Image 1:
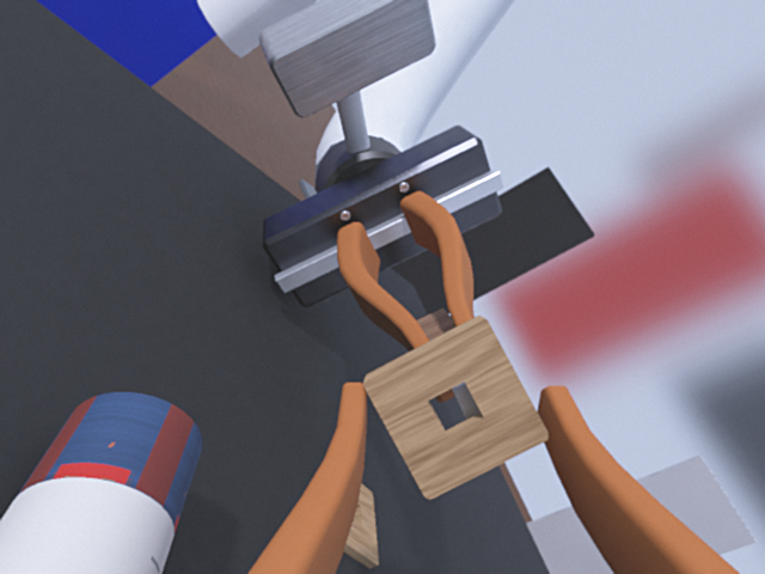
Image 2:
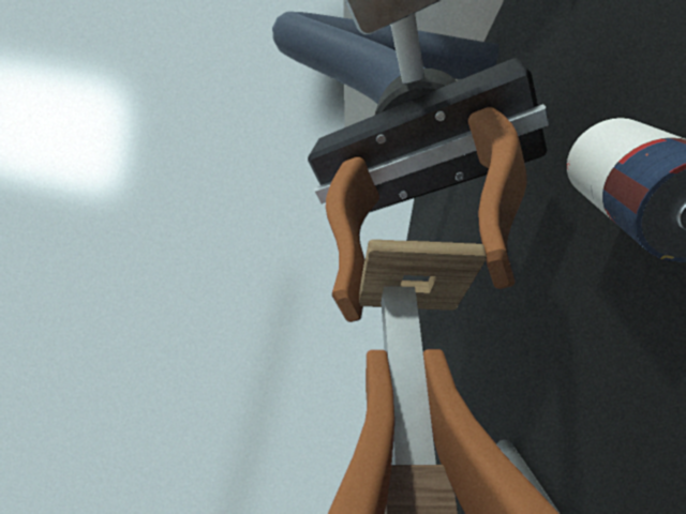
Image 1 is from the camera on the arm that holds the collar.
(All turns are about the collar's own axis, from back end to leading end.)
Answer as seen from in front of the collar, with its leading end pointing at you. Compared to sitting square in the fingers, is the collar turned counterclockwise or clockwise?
Clockwise

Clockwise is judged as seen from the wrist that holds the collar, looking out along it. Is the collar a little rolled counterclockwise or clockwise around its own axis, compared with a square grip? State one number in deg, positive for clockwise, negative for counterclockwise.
-29

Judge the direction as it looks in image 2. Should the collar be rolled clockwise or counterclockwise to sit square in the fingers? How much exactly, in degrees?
Counterclockwise, 29 degrees

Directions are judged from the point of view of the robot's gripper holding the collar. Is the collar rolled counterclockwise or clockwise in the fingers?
Counterclockwise
